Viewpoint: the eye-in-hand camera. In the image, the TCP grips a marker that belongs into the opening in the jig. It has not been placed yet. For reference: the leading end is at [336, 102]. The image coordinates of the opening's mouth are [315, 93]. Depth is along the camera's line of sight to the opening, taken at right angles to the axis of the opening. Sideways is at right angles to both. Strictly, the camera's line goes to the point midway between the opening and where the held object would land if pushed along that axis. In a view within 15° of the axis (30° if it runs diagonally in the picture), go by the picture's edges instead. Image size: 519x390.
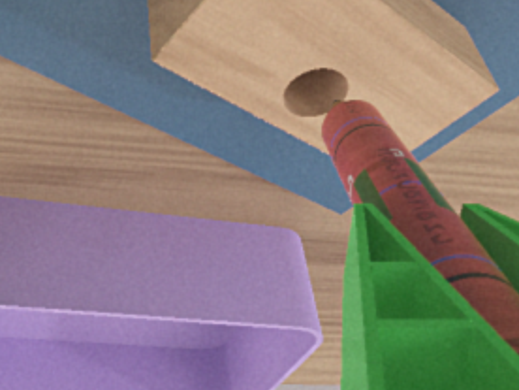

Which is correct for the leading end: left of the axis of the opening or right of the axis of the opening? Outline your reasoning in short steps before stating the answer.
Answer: Leading end at [336, 102], opening at [315, 93]
Gap along the axis ≈ 7.3 mm
Pushed straight in, it lands at [330, 84]
Its miss has a component of 16.9 px right
Scale that way ≈ 3.72 px/mm
Offset = 16.9 / 3.72 = 4.5 mm
Answer: Right
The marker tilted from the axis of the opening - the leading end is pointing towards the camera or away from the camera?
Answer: Away
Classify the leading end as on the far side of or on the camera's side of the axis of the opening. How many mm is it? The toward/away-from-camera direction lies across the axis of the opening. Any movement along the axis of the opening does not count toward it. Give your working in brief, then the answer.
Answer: Leading end at [336, 102], opening at [315, 93]
Gap along the axis ≈ 7.3 mm
Pushed straight in, it lands at [330, 84]
Its miss has a component of 4.4 px towards the camera
Scale that way ≈ 2.53 px/mm
Offset = 4.4 / 2.53 = 1.7 mm
Answer: Camera's side, 1.7 mm
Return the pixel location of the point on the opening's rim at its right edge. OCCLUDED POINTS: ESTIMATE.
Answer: [348, 82]
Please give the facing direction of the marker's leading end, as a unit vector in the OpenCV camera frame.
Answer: [0.06, -0.46, 0.89]
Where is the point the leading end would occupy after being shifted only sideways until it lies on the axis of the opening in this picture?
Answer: [320, 111]
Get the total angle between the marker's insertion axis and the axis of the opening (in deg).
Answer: 26 degrees
